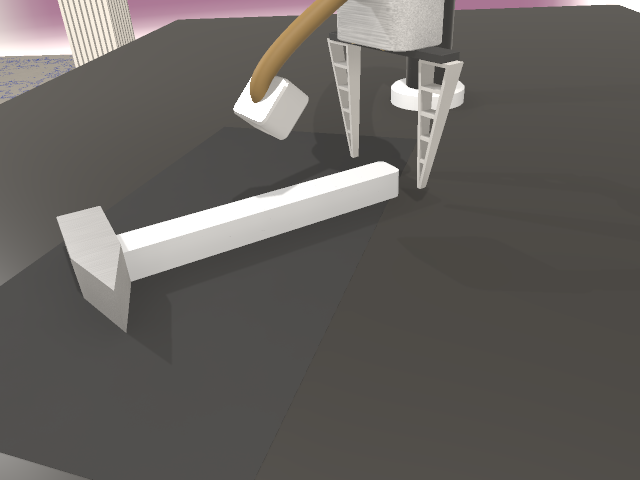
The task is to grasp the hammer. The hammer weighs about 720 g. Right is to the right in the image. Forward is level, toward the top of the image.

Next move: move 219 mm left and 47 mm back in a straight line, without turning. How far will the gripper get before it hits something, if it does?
About 55 mm
